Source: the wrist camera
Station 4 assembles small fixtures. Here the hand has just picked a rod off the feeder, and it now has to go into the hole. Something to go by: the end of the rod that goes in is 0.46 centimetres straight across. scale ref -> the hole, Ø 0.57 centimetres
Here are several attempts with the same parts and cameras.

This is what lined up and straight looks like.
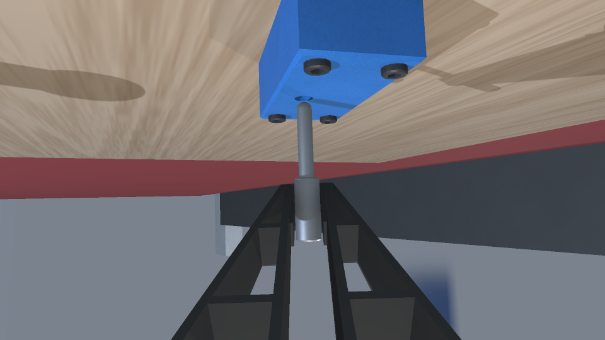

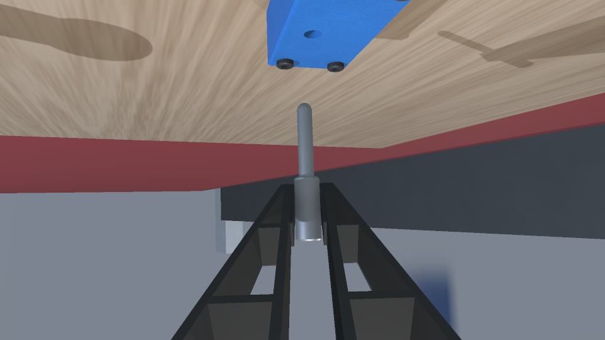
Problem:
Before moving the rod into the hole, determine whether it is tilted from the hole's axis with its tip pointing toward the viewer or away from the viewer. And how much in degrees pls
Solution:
Away, 3 degrees

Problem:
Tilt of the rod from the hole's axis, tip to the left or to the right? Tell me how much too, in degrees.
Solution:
0 degrees

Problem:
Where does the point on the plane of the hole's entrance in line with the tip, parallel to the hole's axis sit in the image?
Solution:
(301, 37)

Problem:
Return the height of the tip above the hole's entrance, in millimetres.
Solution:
21.1 mm

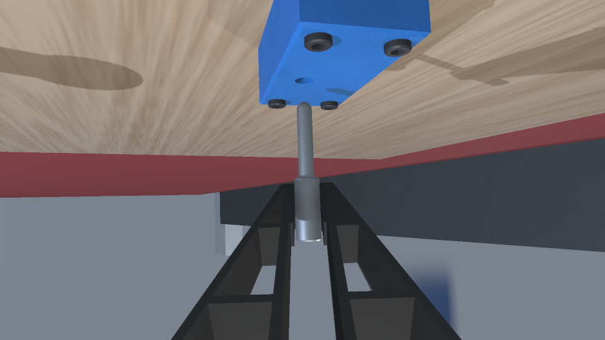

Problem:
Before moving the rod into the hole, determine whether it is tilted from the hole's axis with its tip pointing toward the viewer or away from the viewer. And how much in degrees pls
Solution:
0 degrees

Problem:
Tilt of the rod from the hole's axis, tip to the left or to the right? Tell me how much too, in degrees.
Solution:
0 degrees

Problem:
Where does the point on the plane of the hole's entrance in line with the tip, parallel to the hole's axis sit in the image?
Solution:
(303, 84)

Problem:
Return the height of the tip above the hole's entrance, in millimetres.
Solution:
5.7 mm

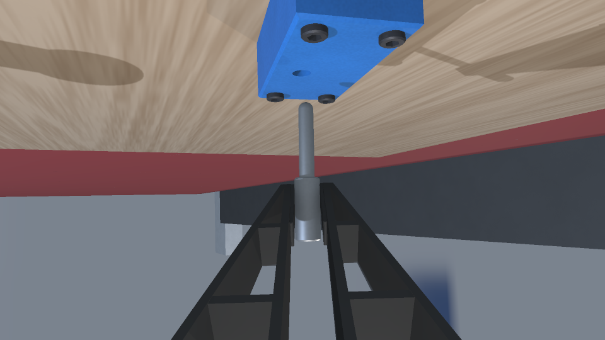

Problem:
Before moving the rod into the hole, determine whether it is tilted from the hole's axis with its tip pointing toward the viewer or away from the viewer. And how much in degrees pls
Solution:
Away, 1 degree

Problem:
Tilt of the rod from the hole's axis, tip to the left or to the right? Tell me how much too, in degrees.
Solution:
Right, 1 degree

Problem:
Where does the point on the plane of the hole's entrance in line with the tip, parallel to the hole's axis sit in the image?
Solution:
(304, 74)

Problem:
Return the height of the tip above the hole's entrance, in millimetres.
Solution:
8.7 mm

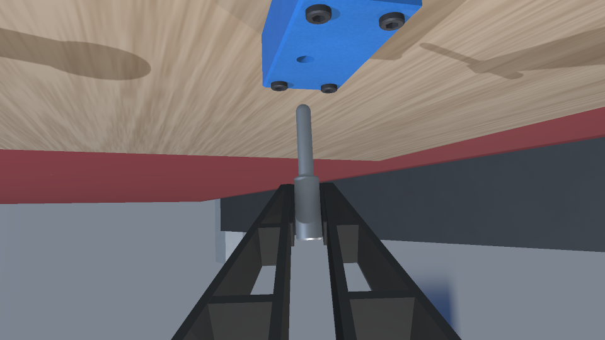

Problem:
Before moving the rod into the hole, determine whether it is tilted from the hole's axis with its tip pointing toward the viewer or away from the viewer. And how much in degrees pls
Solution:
Away, 5 degrees

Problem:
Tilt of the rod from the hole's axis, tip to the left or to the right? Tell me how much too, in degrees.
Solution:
Left, 1 degree

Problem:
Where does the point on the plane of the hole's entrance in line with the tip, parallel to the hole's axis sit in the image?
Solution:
(301, 59)

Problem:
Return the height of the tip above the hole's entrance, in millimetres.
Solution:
14.7 mm

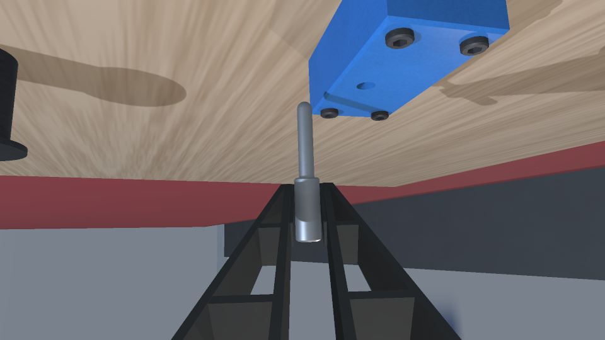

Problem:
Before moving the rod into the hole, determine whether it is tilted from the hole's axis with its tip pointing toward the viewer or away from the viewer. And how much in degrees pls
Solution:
Toward, 6 degrees

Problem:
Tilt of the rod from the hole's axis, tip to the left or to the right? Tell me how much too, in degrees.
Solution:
Right, 1 degree

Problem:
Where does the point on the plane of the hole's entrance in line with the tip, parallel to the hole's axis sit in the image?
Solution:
(303, 90)

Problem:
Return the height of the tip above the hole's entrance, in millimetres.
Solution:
3.6 mm

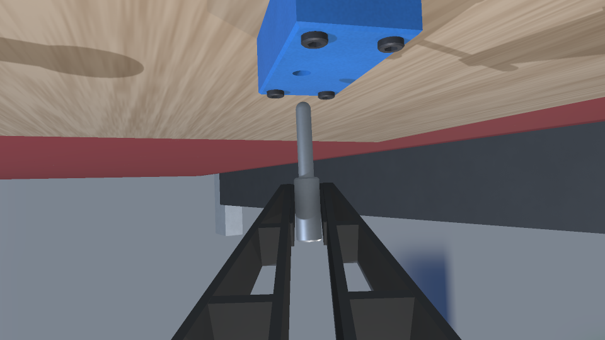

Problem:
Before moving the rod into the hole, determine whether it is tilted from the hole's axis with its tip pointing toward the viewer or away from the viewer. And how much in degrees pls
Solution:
Away, 2 degrees

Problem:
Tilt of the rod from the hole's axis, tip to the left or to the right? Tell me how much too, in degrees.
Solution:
Left, 1 degree

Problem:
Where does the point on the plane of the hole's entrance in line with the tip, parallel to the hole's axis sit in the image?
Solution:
(301, 72)

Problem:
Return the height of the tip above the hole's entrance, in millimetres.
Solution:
9.2 mm
